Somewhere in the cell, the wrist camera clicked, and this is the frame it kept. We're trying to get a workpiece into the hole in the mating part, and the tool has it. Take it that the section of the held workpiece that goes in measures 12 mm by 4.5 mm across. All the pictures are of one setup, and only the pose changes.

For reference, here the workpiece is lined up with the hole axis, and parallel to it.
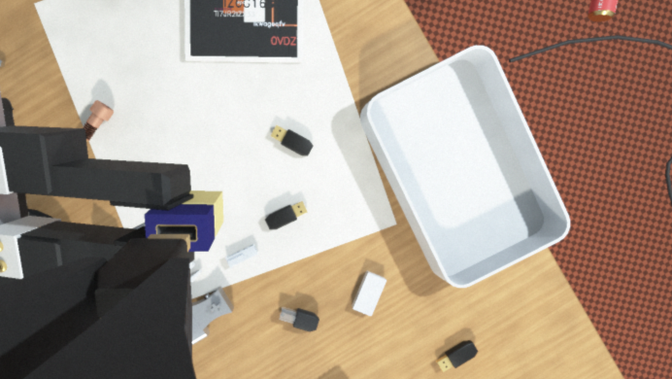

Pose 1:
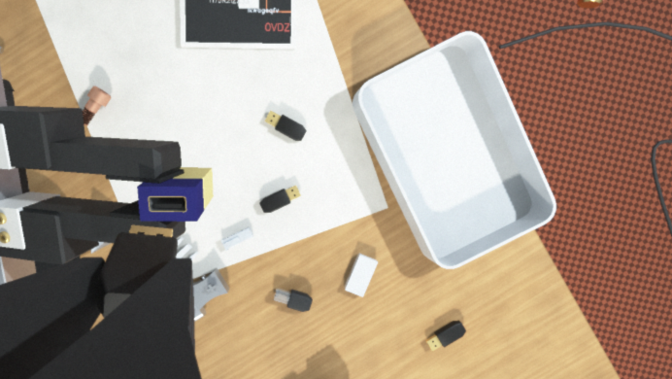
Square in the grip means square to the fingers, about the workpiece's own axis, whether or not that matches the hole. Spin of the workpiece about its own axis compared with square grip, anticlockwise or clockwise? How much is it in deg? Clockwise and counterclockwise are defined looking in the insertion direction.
10.5° clockwise
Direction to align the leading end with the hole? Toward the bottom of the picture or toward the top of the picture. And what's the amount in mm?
3.1 mm up
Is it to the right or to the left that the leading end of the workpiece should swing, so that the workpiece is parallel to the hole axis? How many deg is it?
10.2° right

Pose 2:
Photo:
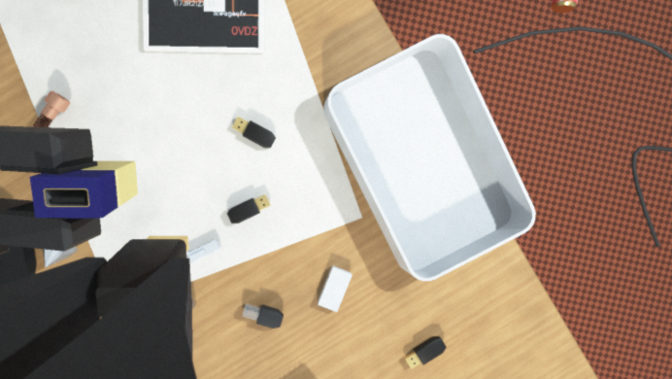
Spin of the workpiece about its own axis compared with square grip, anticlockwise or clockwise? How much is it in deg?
0.0°
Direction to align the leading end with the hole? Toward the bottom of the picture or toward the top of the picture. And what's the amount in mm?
14.1 mm up
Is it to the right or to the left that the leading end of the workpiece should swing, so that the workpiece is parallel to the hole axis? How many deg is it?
0.0°

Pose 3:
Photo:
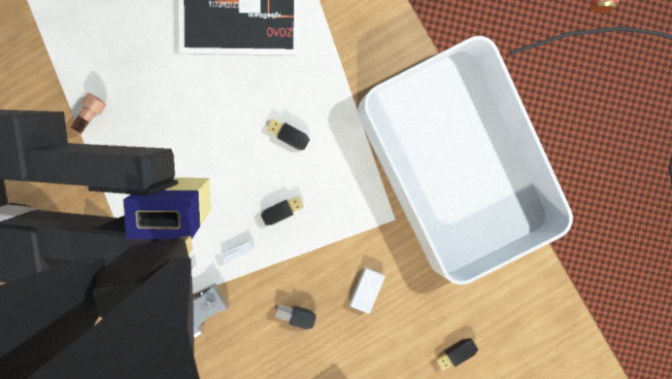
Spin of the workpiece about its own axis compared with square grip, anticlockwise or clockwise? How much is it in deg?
10.1° anticlockwise
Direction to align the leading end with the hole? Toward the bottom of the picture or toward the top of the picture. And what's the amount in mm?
8.1 mm up
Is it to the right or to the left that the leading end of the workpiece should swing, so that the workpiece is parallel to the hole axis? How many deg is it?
1.2° left

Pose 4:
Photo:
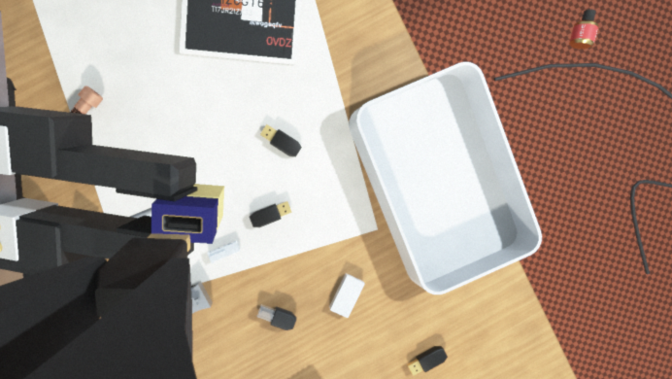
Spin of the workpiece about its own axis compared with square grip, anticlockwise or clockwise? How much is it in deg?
1.3° clockwise
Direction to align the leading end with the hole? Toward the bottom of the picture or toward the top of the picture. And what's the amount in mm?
1.9 mm up
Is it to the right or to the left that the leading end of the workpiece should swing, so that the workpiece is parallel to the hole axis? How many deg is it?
2.3° left

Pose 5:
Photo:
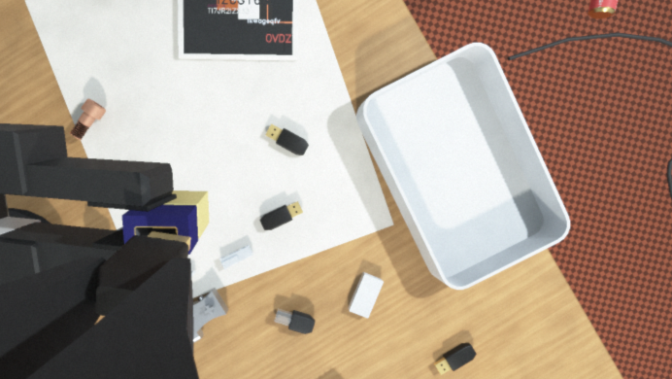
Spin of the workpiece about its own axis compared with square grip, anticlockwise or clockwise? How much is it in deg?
8.3° clockwise
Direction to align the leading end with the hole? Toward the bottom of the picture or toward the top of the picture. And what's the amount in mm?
1.6 mm up
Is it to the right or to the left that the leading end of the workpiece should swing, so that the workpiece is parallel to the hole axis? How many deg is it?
0.0°

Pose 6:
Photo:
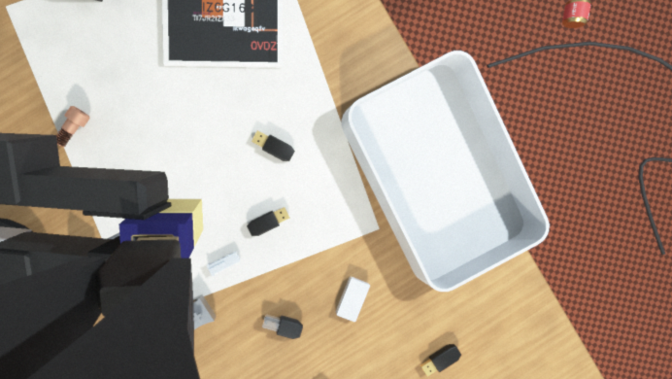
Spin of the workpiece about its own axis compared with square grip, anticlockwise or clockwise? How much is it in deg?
0.1° anticlockwise
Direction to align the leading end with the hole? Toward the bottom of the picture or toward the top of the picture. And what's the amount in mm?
0.3 mm down
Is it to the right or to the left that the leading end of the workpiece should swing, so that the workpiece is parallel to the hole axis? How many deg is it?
4.5° right

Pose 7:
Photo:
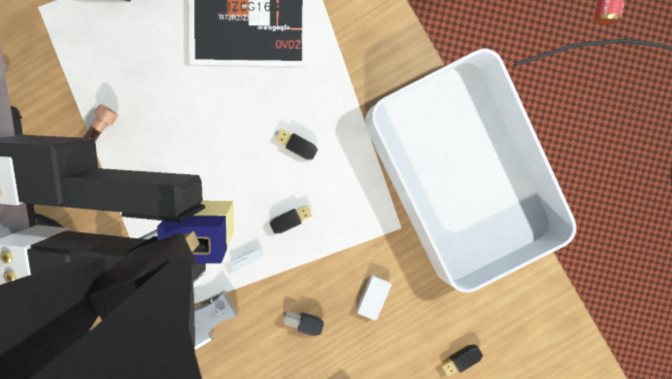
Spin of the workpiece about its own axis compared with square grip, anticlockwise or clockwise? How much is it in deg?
22.1° anticlockwise
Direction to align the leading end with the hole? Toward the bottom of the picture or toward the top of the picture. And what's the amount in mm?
2.4 mm down
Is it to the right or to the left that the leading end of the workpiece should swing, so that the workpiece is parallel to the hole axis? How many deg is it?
5.0° left
